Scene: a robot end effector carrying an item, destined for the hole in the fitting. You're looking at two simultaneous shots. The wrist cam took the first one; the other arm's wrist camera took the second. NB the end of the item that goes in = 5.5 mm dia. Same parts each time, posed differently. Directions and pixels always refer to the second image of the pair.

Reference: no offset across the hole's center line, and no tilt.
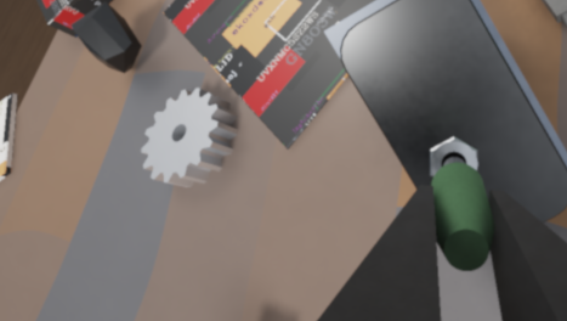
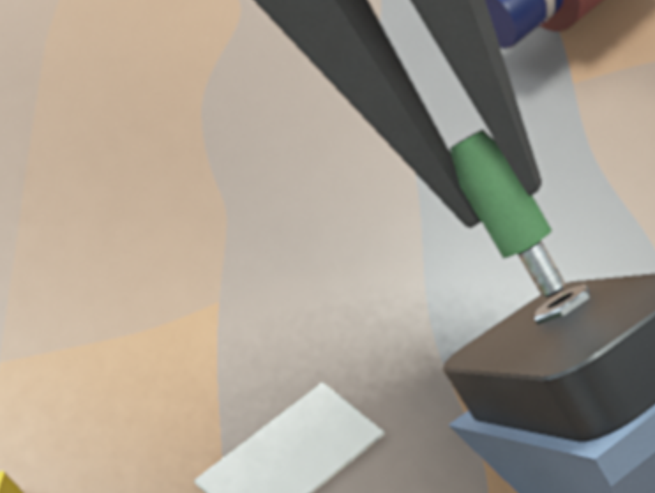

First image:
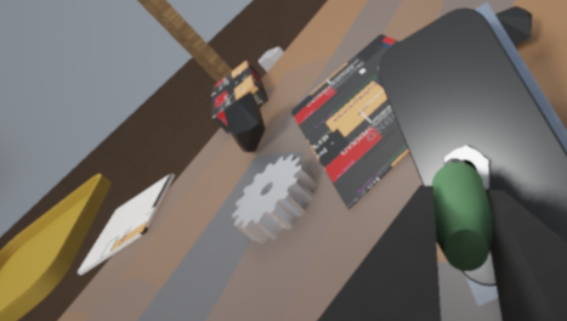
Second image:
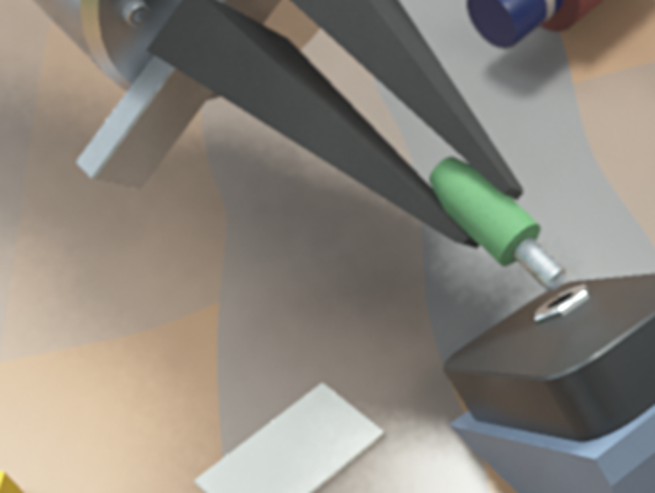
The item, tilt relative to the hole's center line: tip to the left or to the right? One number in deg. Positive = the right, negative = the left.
+16
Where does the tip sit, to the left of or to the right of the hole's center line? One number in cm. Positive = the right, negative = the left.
+0.16
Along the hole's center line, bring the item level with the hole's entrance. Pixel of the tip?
(567,297)

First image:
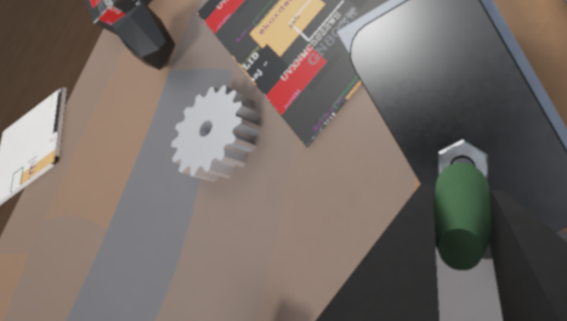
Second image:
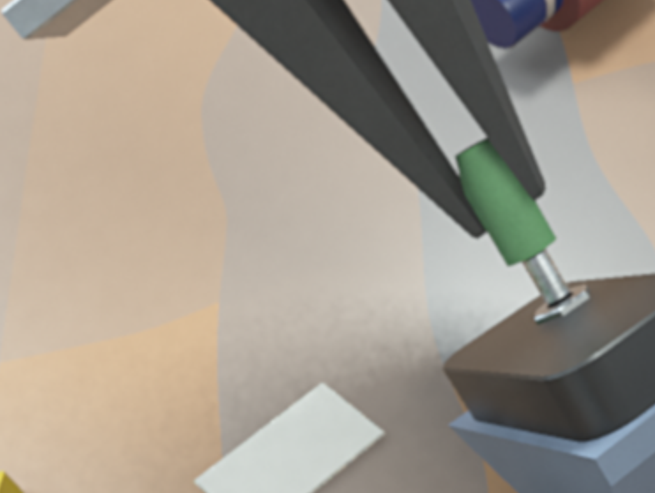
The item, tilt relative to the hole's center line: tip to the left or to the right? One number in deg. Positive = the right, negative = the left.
0
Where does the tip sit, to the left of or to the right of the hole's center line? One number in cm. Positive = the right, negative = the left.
0.00
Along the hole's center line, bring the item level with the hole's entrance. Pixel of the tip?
(559,300)

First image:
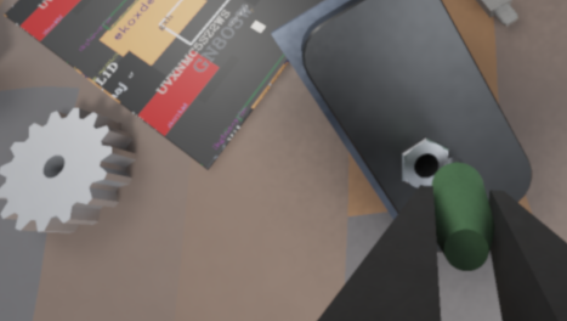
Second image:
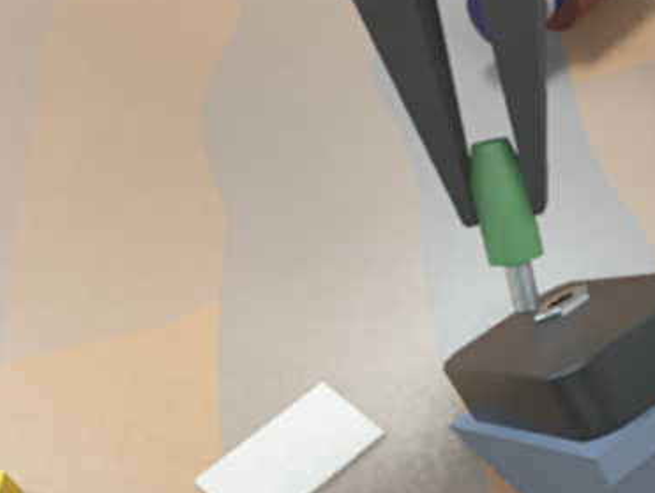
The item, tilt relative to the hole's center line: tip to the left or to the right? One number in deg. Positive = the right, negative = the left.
-17
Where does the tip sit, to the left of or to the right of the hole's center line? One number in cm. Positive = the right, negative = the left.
-0.65
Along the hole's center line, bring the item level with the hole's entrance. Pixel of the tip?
(530,315)
